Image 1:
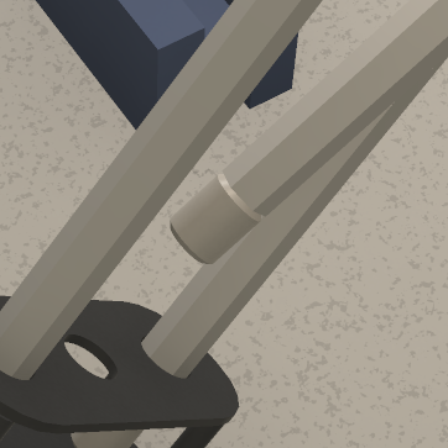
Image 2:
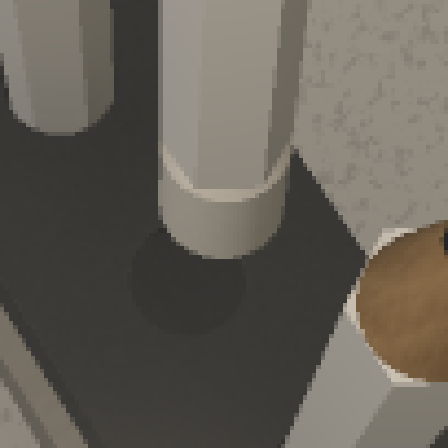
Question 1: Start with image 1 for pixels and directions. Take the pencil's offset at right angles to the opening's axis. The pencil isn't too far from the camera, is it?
No, it isn't.
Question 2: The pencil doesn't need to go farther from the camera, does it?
Yes, it does.
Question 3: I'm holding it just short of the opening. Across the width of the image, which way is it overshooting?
To the right.
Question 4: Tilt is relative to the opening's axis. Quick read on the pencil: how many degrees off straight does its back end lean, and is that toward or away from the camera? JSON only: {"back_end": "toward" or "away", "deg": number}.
{"back_end": "away", "deg": 6}
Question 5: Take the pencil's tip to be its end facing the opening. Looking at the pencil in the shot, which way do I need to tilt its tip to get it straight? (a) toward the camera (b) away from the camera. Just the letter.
b
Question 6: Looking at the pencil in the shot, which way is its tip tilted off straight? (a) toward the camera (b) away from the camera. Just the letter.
a
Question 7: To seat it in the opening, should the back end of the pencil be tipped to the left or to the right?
left
